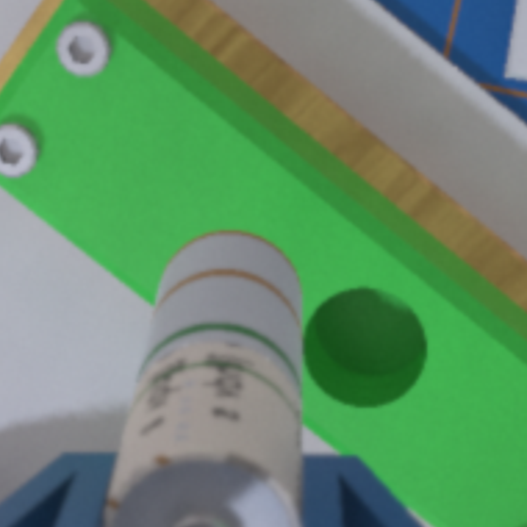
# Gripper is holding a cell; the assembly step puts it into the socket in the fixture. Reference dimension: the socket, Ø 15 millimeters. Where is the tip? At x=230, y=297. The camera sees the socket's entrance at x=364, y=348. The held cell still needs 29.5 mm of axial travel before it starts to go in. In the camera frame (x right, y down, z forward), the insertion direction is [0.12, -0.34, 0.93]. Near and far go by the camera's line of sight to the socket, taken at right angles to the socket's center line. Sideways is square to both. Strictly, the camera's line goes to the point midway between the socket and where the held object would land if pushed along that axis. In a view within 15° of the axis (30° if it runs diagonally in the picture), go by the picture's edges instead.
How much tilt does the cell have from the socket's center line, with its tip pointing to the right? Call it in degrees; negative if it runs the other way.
-8
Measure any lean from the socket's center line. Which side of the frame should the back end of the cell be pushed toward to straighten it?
Left
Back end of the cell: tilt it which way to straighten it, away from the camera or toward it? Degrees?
Toward the camera, 3°
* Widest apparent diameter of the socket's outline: 125 px
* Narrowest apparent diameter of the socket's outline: 119 px
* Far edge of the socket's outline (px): x=340, y=402
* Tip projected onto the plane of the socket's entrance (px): x=270, y=234
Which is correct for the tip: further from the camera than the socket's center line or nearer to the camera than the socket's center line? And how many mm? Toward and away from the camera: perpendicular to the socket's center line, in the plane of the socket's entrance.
Nearer, 8.2 mm
